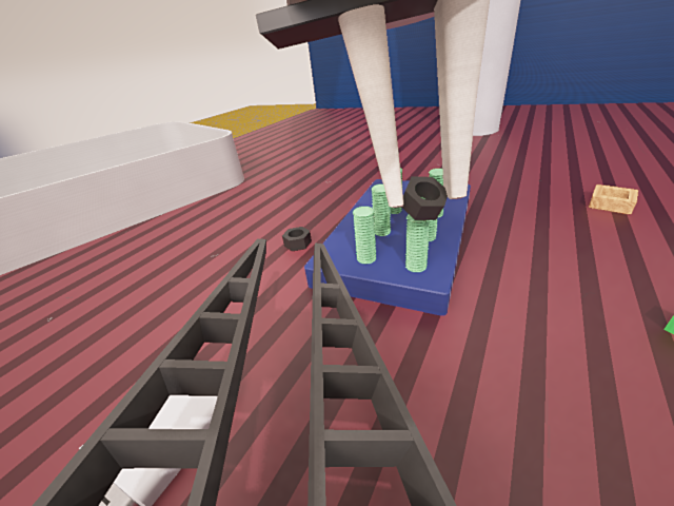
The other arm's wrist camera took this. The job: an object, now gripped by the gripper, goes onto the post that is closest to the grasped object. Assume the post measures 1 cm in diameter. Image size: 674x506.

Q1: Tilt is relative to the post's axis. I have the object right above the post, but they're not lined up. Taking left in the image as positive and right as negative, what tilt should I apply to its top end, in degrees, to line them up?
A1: 17.4°
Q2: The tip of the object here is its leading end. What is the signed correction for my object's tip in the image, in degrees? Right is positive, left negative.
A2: 17.4°
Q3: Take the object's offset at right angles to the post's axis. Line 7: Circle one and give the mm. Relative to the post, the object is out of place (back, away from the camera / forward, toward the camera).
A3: Forward, toward the camera, 3.5 mm
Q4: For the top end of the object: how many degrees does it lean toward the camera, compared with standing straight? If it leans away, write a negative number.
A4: +18.9°
